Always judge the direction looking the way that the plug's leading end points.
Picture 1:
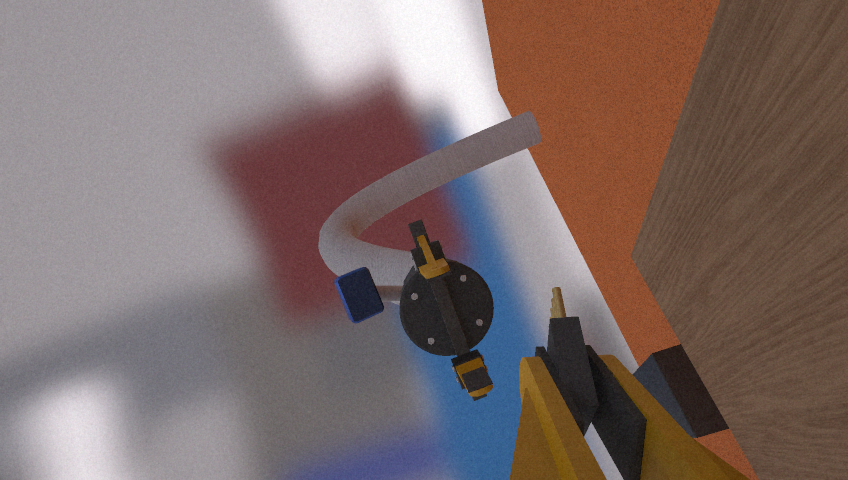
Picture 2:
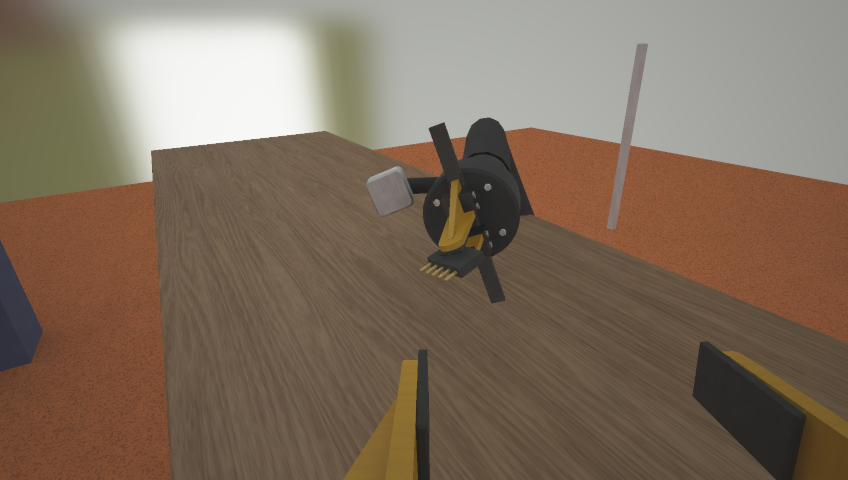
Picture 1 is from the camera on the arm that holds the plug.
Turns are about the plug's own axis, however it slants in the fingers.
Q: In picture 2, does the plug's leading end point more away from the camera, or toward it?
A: toward
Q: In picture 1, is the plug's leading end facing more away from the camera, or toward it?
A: away
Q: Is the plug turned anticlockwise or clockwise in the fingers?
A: anticlockwise
